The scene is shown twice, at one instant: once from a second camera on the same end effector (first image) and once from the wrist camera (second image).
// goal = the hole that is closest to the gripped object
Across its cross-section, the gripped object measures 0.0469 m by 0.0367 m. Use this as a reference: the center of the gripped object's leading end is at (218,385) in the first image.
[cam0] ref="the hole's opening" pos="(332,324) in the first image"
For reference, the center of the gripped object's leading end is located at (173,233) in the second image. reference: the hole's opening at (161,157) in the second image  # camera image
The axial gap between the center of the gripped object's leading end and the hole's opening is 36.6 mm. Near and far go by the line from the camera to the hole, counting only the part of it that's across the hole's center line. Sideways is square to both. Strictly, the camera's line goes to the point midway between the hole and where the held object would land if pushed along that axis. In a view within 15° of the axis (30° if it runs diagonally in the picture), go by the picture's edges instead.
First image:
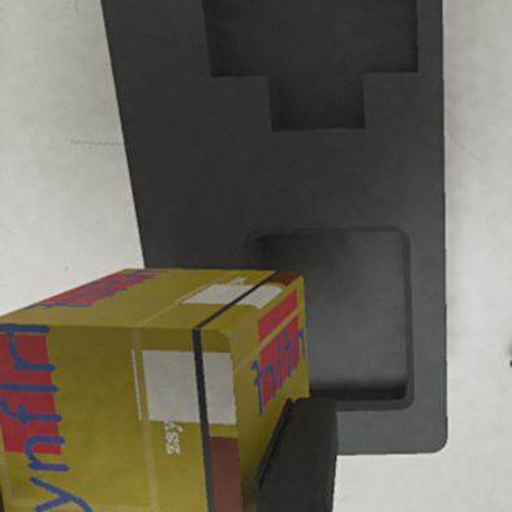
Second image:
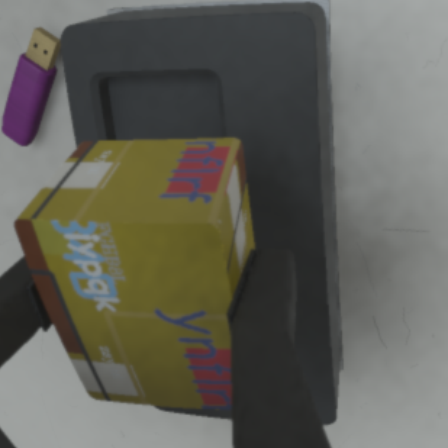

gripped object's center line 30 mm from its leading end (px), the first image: (120,479)
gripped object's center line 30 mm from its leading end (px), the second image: (140,326)
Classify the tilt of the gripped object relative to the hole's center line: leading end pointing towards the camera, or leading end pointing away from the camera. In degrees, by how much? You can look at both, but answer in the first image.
away, 1 degree
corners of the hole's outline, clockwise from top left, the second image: (94,79), (214,75), (231,232), (120,226)
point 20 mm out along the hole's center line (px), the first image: (319,360)
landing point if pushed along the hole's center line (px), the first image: (267,312)
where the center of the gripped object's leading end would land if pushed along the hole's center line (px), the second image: (216,170)
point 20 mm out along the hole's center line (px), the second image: (134,186)
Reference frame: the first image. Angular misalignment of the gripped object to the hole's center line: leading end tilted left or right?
right
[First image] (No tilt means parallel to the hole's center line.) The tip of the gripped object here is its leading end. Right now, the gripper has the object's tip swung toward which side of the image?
Right
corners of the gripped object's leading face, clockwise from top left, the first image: (117,268), (303,271), (314,497), (142,487)
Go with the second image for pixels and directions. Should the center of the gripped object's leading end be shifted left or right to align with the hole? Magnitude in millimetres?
left, 14.7 mm
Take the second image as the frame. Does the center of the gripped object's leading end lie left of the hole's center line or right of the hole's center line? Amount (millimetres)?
right, 14.7 mm
